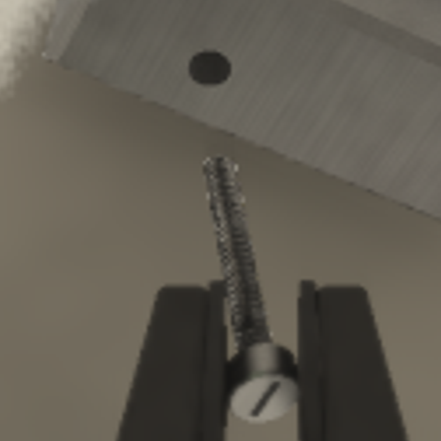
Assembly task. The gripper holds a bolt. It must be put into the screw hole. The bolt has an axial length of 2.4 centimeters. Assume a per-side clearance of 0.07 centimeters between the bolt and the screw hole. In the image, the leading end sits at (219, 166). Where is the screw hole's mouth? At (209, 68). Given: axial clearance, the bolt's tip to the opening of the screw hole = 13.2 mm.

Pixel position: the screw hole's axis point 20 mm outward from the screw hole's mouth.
(199, 209)

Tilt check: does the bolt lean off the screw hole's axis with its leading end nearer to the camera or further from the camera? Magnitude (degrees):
nearer, 3°

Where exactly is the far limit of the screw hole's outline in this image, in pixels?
(208, 86)

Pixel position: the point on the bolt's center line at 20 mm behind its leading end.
(256, 356)

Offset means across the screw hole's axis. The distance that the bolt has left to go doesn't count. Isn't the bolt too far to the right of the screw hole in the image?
Yes

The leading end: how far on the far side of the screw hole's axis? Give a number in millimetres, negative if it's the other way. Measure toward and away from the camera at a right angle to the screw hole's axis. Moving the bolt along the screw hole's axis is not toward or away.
1

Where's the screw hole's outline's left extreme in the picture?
(188, 67)

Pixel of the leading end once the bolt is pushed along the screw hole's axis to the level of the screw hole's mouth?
(223, 78)

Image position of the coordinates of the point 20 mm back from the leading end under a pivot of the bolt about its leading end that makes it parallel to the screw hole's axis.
(209, 346)

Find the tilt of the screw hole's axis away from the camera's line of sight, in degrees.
36°
